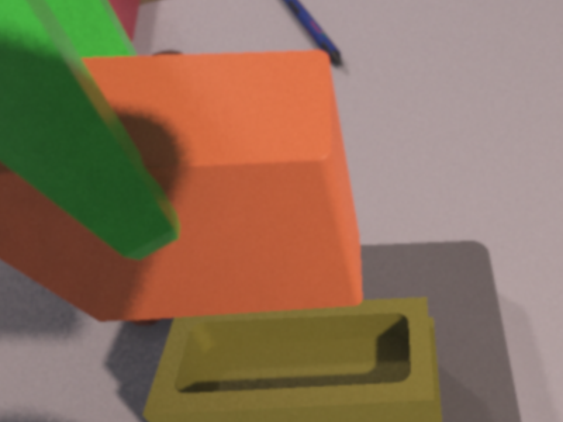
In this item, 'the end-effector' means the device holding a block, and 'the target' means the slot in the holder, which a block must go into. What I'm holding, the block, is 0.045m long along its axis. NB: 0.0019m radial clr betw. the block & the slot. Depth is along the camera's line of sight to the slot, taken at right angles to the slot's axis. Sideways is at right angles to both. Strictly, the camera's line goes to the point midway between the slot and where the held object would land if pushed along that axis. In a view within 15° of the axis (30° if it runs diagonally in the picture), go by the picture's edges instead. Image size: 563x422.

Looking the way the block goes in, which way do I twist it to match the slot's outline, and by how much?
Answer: Clockwise, 2°
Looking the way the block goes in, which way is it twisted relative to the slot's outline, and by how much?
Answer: Counterclockwise, 2°
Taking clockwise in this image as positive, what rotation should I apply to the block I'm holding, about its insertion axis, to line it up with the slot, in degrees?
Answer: +2°
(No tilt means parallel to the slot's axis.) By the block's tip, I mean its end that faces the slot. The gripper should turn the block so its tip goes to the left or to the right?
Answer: So the tip goes to the left.
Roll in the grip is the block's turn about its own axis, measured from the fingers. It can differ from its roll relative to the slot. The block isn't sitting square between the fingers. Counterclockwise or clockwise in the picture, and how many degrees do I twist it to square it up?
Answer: Counterclockwise, 17°
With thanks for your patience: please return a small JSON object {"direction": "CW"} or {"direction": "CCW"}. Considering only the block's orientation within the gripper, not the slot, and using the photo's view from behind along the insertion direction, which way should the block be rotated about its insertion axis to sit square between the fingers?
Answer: {"direction": "CCW"}
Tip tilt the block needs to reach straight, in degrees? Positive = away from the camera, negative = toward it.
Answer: -17°
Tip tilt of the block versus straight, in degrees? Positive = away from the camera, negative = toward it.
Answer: +17°
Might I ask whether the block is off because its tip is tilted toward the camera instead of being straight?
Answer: No
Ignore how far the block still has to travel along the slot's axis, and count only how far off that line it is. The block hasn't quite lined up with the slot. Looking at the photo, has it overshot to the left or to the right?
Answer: It has overshot to the left.
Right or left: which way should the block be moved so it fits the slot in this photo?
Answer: right
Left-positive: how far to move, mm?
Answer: -6.8 mm
